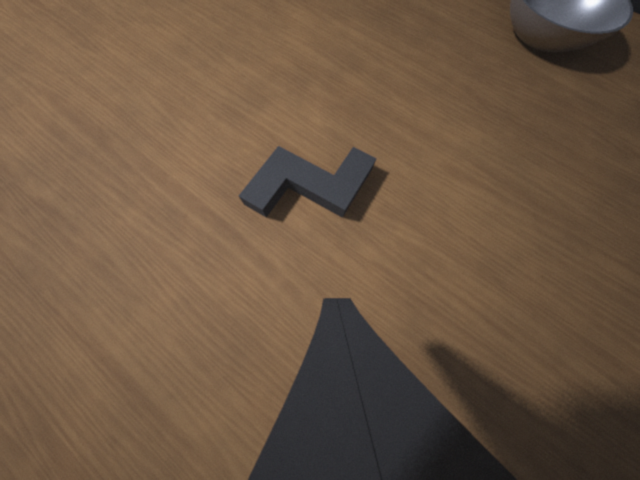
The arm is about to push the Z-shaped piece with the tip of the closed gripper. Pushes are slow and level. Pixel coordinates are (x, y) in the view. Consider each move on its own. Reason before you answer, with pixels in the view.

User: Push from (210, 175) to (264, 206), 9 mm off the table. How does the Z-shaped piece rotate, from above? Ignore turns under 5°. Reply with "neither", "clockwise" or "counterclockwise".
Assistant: Center of mass: (310, 181)
Looking along the push, its line passes 42 mm right of the center of mass.
Pushing on the right turns it counterclockwise.
Answer: counterclockwise

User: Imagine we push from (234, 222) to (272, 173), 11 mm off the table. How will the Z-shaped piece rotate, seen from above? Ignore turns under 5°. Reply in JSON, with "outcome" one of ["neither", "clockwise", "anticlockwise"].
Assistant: Center of mass: (310, 181)
Looking along the push, its line passes 31 mm left of the center of mass.
Pushing on the left turns it clockwise.
Answer: {"outcome": "clockwise"}

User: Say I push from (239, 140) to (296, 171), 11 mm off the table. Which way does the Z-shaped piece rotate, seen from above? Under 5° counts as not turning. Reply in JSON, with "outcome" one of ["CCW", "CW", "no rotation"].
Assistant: Center of mass: (310, 181)
Looking along the push, its line passes 2 mm left of the center of mass.
That leaves almost no lever to turn it.
Answer: {"outcome": "no rotation"}
